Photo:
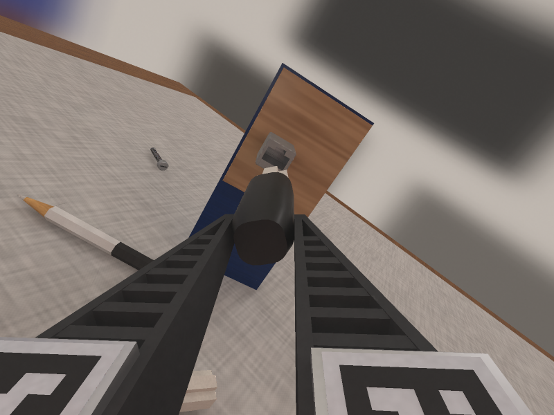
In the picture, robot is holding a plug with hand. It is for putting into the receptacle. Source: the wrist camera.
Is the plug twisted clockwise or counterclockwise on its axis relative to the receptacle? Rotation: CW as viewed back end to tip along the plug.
counterclockwise
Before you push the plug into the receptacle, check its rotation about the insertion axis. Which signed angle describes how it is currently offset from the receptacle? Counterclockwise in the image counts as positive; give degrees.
+42.4°
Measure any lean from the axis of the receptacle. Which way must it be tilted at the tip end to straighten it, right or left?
left
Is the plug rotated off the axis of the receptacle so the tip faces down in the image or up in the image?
down
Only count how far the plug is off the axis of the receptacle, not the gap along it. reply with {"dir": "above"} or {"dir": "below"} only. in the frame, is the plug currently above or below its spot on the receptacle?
{"dir": "below"}
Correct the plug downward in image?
No
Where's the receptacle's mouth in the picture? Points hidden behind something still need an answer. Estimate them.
[275, 158]
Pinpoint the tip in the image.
[273, 180]
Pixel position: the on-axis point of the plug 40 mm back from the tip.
[264, 225]
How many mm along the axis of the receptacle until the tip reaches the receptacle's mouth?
Unclear from nearly end-on: roughly 19 to 34 mm. A side view would settle it.
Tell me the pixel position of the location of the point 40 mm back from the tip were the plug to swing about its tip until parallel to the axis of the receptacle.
[273, 229]
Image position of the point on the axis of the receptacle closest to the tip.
[275, 177]
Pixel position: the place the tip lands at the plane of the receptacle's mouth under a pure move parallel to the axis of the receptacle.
[274, 161]
